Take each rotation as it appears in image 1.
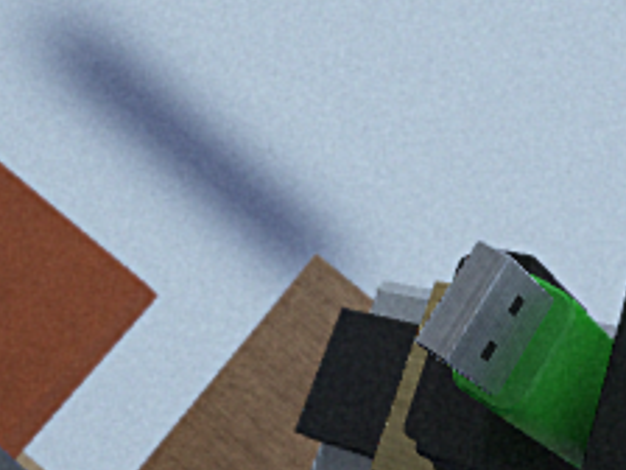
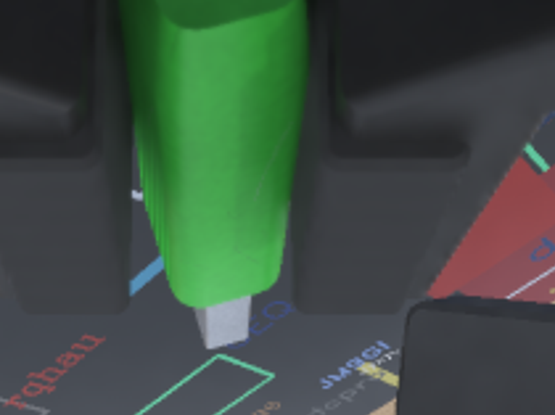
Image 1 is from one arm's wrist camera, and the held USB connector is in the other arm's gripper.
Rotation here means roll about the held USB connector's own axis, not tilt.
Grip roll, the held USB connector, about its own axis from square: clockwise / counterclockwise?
Clockwise

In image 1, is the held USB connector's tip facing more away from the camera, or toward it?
Toward

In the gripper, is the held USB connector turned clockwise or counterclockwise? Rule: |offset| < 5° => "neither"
Clockwise

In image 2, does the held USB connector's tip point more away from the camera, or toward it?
Away
